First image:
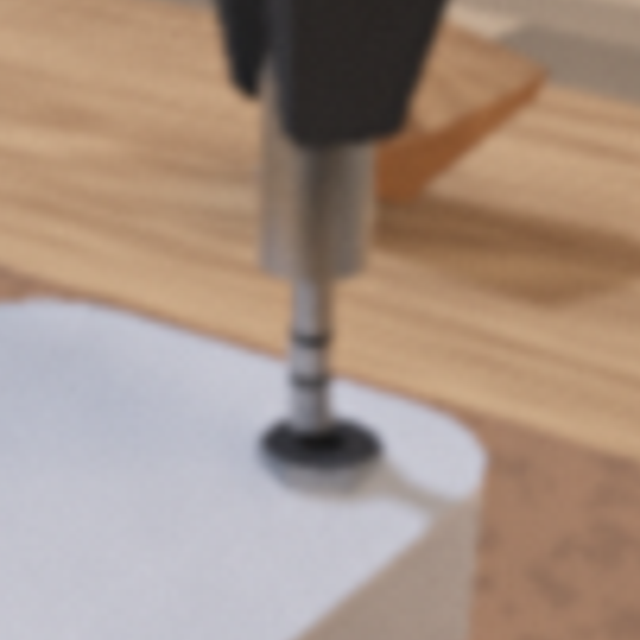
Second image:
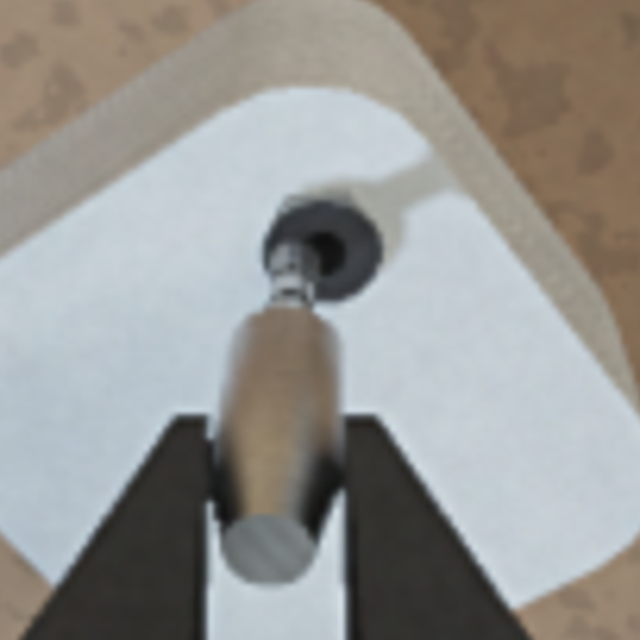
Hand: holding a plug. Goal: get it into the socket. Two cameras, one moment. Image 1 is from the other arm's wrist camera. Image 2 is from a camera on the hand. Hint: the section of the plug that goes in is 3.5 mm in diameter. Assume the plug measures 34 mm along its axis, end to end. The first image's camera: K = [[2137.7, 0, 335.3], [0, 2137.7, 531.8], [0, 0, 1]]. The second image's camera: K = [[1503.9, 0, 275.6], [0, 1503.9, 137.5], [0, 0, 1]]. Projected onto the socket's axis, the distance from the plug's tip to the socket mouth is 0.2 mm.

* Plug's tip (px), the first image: x=309, y=428
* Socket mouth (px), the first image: x=321, y=442
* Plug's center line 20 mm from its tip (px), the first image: x=315, y=188
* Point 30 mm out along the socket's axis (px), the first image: x=339, y=74
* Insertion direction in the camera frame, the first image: [-0.05, 0.87, 0.50]
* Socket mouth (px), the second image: x=322, y=253
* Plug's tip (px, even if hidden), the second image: x=295, y=256
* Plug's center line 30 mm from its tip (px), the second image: x=272, y=503
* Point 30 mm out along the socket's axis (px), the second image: x=327, y=499
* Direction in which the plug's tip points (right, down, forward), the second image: [0.06, -0.45, 0.89]
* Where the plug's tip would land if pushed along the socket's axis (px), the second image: x=295, y=255
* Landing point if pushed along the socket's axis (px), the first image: x=309, y=430
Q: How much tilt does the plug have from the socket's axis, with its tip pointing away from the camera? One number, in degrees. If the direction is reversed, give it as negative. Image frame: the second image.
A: 0
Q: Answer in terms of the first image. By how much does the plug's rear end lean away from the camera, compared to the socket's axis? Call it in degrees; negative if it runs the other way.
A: 2
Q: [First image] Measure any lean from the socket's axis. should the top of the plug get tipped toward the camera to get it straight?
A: yes
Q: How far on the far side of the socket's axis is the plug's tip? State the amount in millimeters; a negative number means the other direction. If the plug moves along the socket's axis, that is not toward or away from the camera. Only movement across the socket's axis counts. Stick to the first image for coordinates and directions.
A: 2
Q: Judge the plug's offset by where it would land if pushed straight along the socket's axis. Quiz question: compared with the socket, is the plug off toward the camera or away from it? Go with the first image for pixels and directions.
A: Away from it
